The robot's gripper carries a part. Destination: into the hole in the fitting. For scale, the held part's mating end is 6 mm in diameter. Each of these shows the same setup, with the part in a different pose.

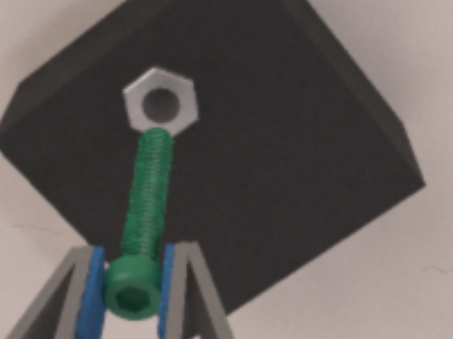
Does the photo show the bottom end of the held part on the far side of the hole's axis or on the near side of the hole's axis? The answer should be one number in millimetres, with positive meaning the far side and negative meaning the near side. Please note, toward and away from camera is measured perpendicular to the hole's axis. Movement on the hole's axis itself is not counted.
3
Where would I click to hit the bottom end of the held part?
(156, 140)
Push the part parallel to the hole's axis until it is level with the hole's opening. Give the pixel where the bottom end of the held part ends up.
(159, 122)

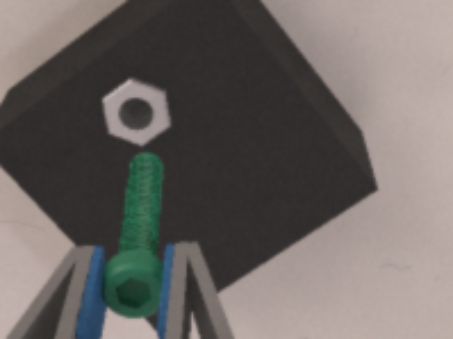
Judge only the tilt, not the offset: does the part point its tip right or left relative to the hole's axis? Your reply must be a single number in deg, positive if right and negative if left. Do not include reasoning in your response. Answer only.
-2
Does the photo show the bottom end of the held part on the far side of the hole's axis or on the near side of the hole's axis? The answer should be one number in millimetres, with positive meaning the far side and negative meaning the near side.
-1
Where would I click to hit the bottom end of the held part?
(146, 166)
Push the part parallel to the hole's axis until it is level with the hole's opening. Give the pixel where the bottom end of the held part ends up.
(155, 114)

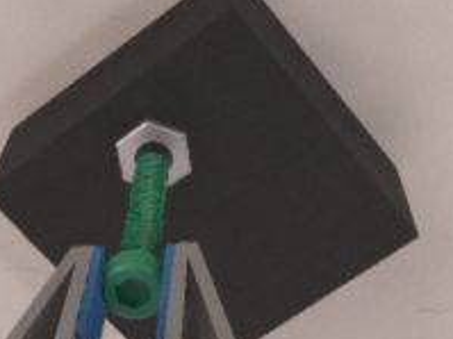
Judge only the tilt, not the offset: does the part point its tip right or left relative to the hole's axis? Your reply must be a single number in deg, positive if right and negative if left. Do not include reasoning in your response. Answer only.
0
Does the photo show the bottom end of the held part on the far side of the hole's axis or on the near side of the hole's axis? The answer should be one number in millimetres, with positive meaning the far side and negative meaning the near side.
0
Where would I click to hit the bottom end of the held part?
(152, 166)
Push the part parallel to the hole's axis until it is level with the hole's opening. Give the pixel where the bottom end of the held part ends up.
(153, 159)

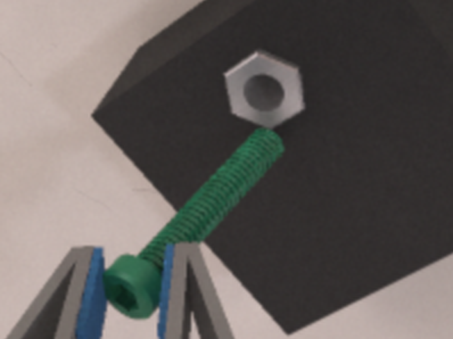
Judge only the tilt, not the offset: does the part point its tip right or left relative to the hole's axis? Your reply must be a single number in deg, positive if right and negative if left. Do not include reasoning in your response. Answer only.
16
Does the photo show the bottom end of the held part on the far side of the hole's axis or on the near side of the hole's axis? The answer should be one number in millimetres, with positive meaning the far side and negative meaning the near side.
7
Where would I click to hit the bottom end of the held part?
(269, 141)
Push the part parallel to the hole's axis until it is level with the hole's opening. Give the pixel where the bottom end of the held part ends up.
(270, 136)

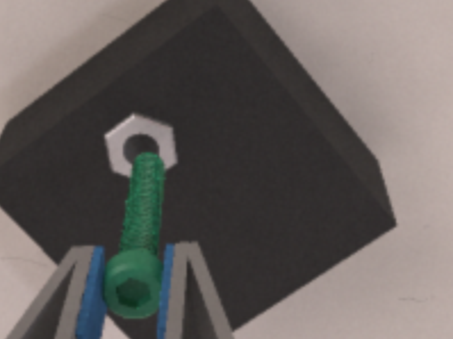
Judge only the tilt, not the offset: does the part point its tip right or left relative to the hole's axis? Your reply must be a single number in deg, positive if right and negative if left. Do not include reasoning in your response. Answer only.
-1
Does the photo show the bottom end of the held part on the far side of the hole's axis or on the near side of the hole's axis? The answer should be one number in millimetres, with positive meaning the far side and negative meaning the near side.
-2
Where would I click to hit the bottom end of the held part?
(148, 167)
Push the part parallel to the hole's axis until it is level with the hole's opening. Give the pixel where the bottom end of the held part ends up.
(152, 141)

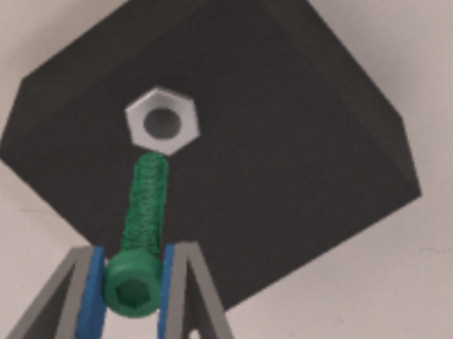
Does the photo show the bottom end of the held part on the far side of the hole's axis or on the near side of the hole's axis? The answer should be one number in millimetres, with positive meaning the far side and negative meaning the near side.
4
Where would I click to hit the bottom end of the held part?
(152, 166)
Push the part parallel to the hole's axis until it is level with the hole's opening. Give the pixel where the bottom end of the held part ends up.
(155, 139)
